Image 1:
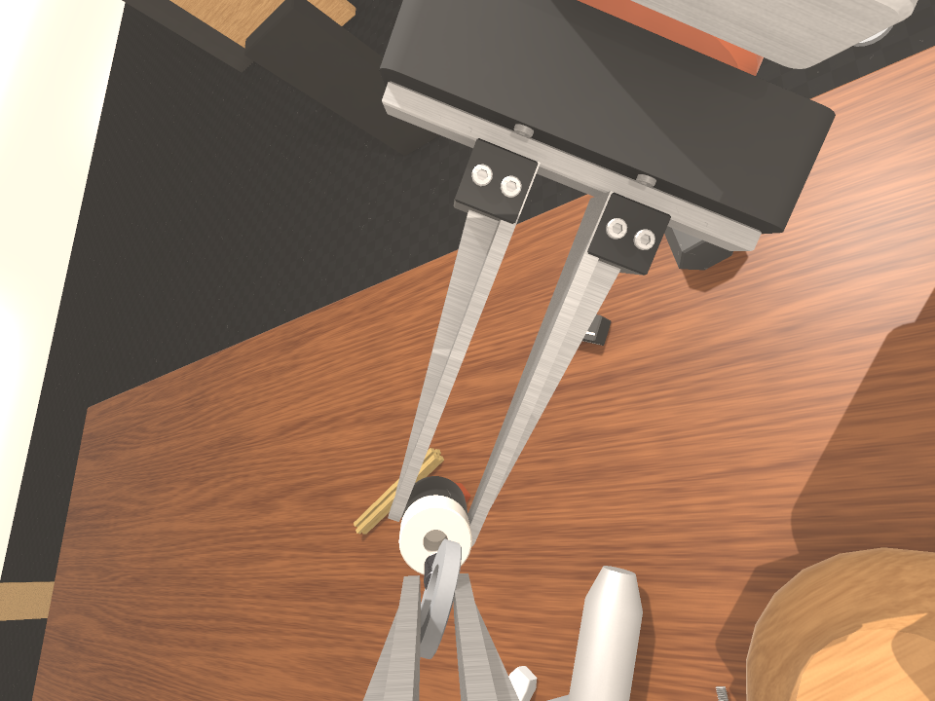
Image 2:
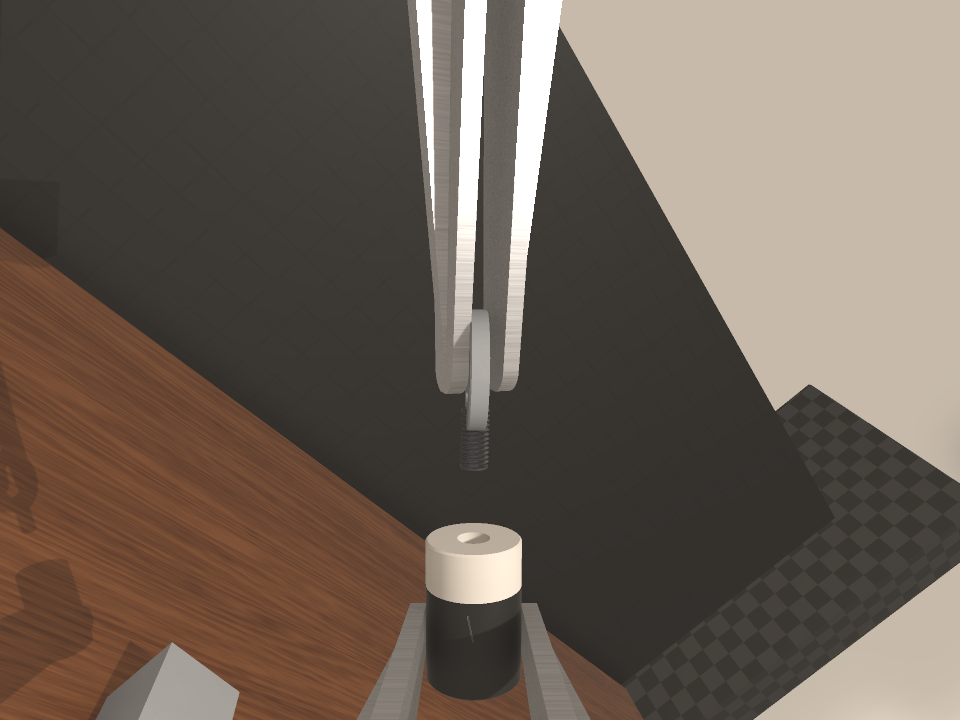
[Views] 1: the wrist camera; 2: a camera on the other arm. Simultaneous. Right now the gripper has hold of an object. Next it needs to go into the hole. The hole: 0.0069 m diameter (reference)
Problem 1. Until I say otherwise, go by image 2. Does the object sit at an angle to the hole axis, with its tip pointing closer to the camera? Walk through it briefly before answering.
If it were straight, the object would be seen about 77° from end-on
It's seen about 73° from end-on
Its tail end leans 77 - 73 = 4° closer to the camera, so its tip points farther from the camera
Answer: no

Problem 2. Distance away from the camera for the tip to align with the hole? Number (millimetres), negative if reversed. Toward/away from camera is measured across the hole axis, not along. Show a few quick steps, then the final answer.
Image 2: tip at (473, 467), hole at (473, 537)
Image 1: tip at (436, 564), hole at (435, 541)
Let g be the gap along the axis, d the offset away from image 2's camera, and s the offset to the right in image 2
s ≈ 0.1 mm
In image 2 it looks 14.0 mm out along the axis: 0.94 g + 0.33 d = 14.0
In image 1 it looks 5.4 mm out along the axis: 0.37 g + 0.86 d - 0.35 s = 5.4
Solving: g = 14.9 mm, d = -0.1 mm
Answer: 0.1
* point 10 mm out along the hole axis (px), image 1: (436, 557)
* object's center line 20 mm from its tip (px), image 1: (437, 597)
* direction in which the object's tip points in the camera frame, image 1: [-0.05, -0.02, 1.00]
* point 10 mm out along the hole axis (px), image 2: (473, 490)
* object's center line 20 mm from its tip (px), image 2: (476, 370)
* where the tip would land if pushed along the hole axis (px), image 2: (473, 538)
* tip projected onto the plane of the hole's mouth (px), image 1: (435, 541)
